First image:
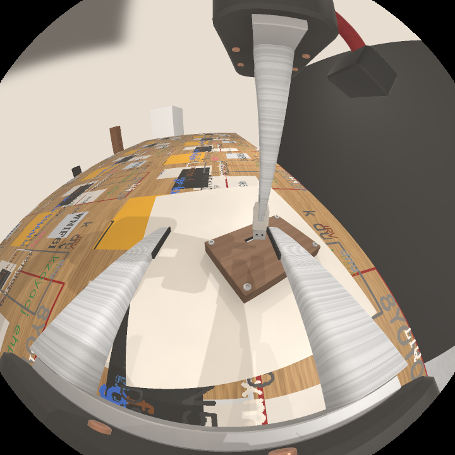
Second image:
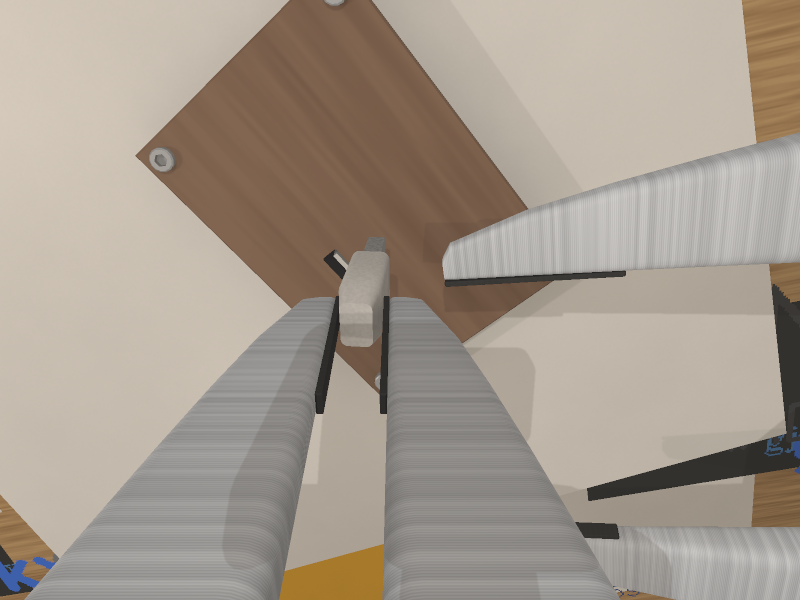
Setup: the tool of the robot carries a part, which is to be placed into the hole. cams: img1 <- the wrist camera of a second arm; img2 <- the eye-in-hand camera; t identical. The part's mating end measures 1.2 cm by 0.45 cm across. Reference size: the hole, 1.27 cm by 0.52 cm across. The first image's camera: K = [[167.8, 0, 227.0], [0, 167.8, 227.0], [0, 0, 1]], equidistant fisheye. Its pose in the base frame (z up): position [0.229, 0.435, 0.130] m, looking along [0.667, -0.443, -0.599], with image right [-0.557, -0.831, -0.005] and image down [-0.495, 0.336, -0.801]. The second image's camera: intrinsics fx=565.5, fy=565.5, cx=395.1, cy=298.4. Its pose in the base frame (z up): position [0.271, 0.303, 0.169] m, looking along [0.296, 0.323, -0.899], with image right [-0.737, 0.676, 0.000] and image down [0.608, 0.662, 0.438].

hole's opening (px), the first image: [250, 239]
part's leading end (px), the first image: [258, 238]
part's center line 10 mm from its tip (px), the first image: [259, 229]
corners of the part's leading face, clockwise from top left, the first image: [252, 236], [265, 237], [265, 240], [252, 239]
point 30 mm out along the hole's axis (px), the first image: [252, 215]
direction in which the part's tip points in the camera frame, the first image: [0.03, 0.86, 0.51]
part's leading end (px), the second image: [377, 257]
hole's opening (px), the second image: [343, 269]
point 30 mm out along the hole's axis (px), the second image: [333, 316]
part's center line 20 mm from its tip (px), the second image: [367, 290]
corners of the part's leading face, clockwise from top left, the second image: [368, 236], [385, 237], [385, 277], [369, 276]
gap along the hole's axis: 11 mm
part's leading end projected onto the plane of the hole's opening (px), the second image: [378, 243]
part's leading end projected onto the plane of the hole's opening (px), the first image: [257, 246]

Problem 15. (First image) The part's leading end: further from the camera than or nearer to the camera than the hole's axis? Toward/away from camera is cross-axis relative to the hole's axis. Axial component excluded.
nearer

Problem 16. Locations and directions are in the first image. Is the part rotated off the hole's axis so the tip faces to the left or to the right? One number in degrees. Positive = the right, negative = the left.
+2

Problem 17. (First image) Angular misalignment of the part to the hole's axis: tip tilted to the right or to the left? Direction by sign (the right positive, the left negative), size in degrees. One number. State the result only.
+2

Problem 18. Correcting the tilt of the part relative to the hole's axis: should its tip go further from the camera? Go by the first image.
yes

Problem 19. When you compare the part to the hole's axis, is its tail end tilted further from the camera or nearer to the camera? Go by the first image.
further

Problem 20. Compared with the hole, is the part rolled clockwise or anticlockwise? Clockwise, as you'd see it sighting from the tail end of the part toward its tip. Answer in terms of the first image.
clockwise

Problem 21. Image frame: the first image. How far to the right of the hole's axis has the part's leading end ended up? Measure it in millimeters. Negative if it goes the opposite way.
+9

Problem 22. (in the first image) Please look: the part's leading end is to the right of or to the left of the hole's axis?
right

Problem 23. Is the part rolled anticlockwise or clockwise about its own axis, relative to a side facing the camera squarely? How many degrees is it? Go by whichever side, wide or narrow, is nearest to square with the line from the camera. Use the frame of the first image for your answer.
Hard to tell from this view: somewhere between 3° clockwise and 29° anticlockwise. I'd look again from closer, or from another side.

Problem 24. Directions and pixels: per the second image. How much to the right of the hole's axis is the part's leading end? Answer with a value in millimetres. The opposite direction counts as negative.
+9

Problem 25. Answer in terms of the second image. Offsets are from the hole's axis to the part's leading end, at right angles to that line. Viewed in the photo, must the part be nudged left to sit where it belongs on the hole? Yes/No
Yes

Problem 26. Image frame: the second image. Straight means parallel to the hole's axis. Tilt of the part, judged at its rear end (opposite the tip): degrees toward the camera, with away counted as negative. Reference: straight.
-3°

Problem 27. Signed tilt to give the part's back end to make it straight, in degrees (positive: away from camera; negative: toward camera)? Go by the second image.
-3°

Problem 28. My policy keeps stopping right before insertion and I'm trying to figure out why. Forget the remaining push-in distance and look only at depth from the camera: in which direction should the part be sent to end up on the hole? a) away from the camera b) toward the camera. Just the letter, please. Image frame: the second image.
a

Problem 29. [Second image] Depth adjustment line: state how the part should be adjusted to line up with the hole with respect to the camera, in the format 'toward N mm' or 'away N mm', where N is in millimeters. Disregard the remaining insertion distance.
away 10 mm
